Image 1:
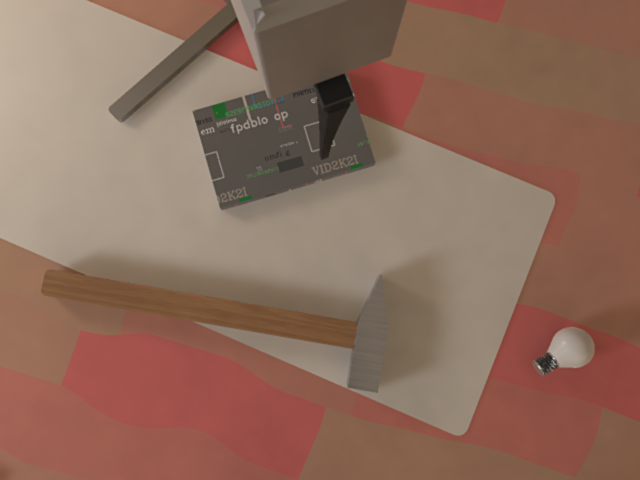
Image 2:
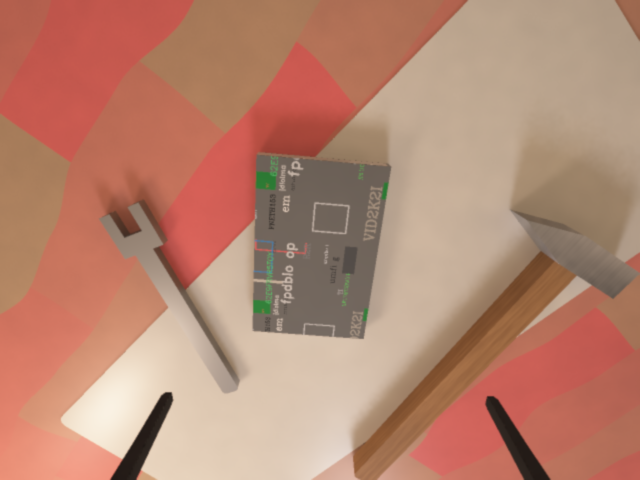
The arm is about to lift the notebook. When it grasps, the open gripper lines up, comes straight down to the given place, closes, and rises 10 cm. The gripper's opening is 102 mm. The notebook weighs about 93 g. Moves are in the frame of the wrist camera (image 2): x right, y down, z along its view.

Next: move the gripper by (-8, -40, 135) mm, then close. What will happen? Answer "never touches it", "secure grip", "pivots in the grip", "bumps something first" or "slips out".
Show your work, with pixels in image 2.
Open fingertips: (239, 255) and (386, 257)
Their height above the table: 4 mm
Way in: clear.
The fingers overlap it by 7 mm from their tips.
Width at the pads: 82 mm
Once gripped, the pads press on it about 5° from head-on.
Weight: about 93 g
Center of mass: (315, 253), 4 mm horizontally from the middle of where it's gripped
The pads can hold that.
Answer: secure grip
